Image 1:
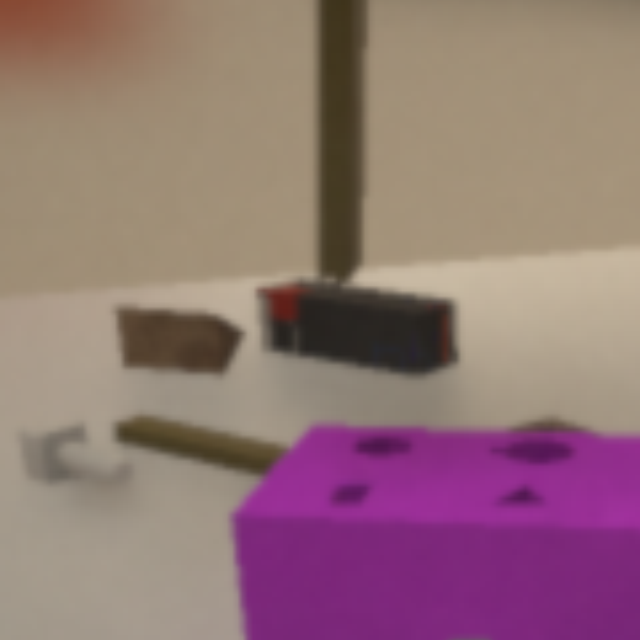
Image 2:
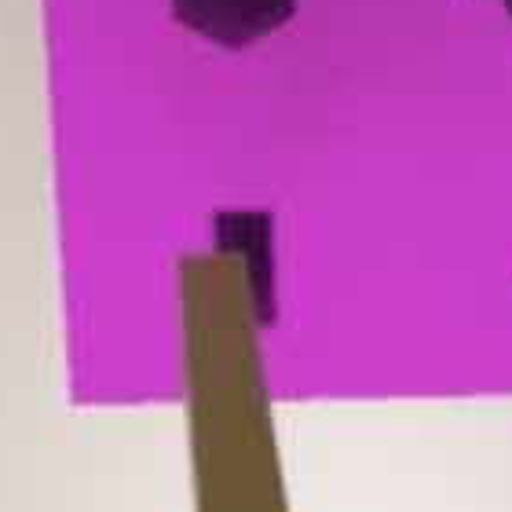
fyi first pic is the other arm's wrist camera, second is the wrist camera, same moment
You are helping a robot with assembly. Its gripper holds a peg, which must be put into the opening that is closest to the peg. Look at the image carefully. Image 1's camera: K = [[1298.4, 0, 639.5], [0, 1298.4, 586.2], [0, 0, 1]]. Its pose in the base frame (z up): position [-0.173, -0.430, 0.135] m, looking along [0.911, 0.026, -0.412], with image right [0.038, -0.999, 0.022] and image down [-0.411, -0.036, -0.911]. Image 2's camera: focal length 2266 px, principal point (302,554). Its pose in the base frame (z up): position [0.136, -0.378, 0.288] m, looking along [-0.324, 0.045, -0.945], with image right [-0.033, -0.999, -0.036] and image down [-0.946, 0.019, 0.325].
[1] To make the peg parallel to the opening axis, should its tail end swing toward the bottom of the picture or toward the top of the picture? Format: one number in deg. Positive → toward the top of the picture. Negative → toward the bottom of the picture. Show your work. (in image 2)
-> Tip at (213,321)
30 mm back along its center line: (228,444)
If it were straight, that would be at (185,406)
The difference has a component of 38.9 px toward the bottom of the picture
At about 12.09 px/mm, that's 38.9 / 12.09 = 3.2 mm
Its tail end leans asin(3.2 / 30) = 6° that way, so its tip points toward the top of the picture
=> 6
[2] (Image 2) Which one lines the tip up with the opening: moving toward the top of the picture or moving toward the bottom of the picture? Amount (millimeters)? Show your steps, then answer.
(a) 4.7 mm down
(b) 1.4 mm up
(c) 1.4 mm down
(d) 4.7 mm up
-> Tip at (213,321), opening at (244,269)
Gap along the axis ≈ 45.7 mm
Pushed straight in, it lands at (243,227)
Its miss has a component of 42.0 px toward the top of the picture
Scale that way ≈ 8.88 px/mm
Offset = 42.0 / 8.88 = 4.7 mm
=> a
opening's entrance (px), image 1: (350,492)
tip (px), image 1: (340,270)
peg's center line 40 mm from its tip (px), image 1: (342,60)
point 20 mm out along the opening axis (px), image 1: (343,401)
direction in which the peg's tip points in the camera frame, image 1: [-0.13, 0.85, 0.51]
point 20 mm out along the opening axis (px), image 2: (232,309)
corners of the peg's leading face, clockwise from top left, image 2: (175,255), (244,251), (250,384), (183,388)
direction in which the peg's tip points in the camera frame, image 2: [-0.08, -0.42, 0.90]
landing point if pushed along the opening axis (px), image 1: (355,484)
